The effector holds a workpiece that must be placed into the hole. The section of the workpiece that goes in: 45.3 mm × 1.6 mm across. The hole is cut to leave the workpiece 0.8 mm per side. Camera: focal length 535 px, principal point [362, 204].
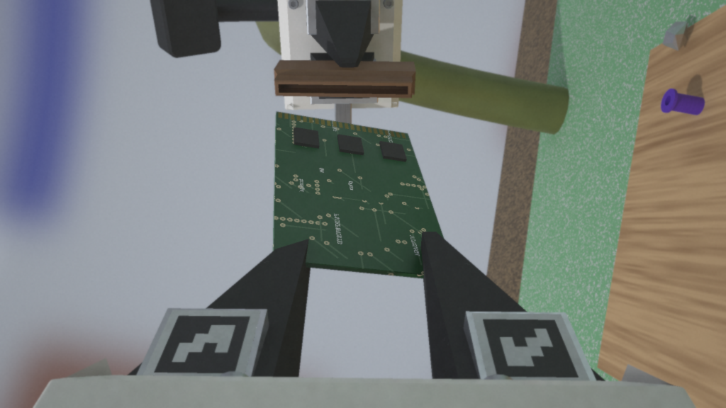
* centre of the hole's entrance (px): [343, 89]
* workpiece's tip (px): [343, 124]
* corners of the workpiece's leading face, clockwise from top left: [277, 111], [406, 132], [405, 136], [276, 115]
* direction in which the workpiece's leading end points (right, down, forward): [-0.12, -0.63, 0.77]
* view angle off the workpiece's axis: 31°
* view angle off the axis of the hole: 18°
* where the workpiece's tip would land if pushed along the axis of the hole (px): [346, 105]
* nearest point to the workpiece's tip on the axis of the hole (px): [339, 106]
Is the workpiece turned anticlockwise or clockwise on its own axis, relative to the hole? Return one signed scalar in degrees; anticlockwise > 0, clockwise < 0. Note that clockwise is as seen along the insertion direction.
-14
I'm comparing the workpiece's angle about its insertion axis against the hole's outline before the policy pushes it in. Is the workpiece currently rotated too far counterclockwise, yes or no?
No.
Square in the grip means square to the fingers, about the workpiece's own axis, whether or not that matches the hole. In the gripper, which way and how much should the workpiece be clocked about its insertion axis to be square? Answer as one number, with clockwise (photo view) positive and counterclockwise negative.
-14°
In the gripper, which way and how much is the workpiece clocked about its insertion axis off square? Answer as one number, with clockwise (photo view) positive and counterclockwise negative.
14°
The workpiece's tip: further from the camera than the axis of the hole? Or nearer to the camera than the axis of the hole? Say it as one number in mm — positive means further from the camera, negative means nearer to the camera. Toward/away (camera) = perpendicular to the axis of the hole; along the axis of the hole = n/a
5.8
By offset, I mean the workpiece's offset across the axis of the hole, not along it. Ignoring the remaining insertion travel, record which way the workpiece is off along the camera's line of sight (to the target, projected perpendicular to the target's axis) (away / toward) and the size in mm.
Away, 5.8 mm
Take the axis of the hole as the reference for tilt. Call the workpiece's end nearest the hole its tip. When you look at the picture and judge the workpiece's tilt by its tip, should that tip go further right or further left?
The tip should go further right.
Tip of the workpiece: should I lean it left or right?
Right.
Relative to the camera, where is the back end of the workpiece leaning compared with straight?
Away from the camera
